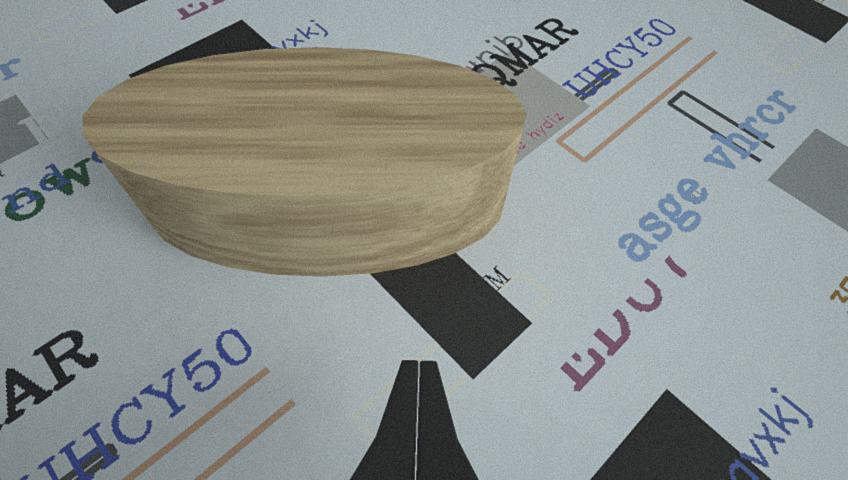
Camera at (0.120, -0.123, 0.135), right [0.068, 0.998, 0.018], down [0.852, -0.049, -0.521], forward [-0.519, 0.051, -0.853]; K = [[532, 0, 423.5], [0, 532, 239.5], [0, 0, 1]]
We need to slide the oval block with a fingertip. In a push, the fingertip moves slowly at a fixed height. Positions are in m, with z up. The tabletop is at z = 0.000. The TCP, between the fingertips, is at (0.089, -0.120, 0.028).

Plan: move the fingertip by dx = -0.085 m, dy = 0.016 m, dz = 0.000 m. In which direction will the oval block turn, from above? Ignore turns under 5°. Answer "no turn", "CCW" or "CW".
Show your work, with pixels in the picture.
The push goes from (418, 382) to (455, 85).
In the picture, it goes mostly up.
The center of mass is at (318, 164). Projected to the push's height, it's at (313, 143).
The push's line passes right of the center of mass.
Pushing up, right of the center of mass, turns it counterclockwise.
Answer: CCW

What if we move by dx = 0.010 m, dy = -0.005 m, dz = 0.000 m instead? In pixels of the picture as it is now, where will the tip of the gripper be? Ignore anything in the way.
(397, 433)

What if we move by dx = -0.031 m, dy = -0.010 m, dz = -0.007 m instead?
(368, 265)
